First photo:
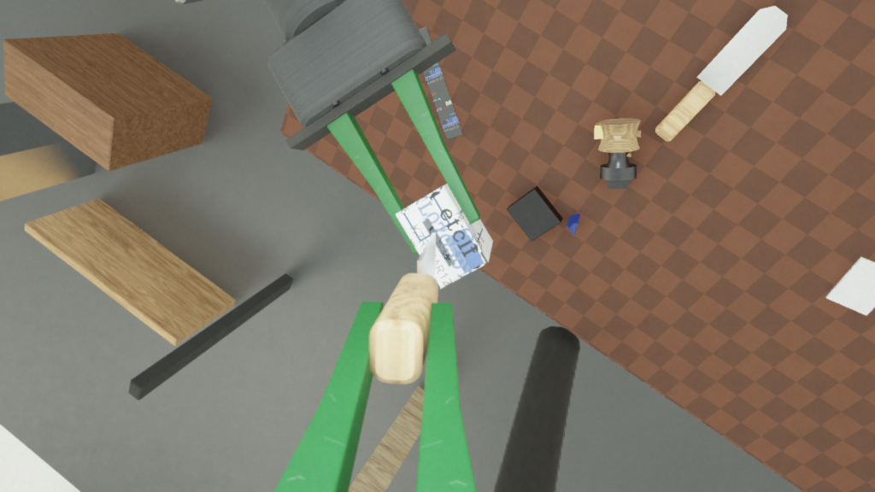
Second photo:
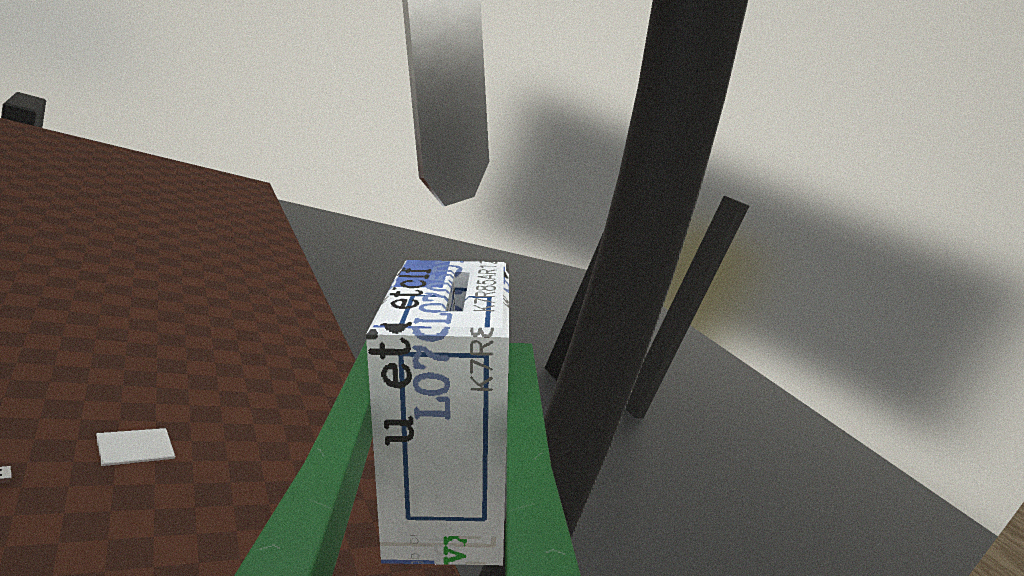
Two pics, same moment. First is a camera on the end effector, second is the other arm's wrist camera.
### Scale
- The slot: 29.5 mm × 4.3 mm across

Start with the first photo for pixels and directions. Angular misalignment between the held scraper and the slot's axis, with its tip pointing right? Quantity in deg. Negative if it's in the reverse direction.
-4.0
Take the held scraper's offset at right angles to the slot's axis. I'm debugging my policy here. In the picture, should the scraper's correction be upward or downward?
Upward
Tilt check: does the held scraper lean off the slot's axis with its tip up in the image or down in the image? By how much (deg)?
1.0 deg down
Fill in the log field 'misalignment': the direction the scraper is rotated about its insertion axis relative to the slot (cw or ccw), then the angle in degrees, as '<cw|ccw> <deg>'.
cw 32.2
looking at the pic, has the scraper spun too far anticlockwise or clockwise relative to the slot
clockwise
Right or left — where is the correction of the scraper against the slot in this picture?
Left
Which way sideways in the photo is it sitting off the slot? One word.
right
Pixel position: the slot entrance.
(438, 243)
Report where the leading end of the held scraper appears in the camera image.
(434, 256)
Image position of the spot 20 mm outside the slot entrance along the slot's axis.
(432, 250)
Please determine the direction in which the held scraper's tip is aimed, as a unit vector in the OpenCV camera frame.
[0.08, -0.18, 0.98]
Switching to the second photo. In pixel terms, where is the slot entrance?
(458, 287)
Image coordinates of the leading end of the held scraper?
(458, 201)
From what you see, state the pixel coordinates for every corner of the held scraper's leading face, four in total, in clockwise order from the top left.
(442, 206), (471, 196), (474, 196), (444, 206)
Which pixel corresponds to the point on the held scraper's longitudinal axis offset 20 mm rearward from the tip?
(452, 118)
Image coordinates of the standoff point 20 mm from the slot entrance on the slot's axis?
(457, 212)
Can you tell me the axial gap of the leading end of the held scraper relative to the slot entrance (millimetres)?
22.1
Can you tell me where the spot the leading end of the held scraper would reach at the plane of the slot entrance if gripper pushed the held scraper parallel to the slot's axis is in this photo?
(459, 284)
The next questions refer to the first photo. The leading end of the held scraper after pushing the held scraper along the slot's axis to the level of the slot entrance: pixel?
(440, 247)
